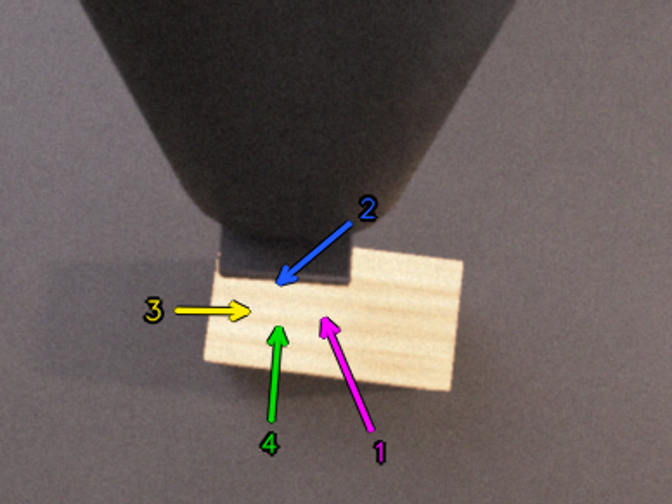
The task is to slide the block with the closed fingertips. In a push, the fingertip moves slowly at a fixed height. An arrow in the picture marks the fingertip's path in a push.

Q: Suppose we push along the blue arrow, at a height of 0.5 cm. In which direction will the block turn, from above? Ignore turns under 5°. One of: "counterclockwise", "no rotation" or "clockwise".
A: counterclockwise
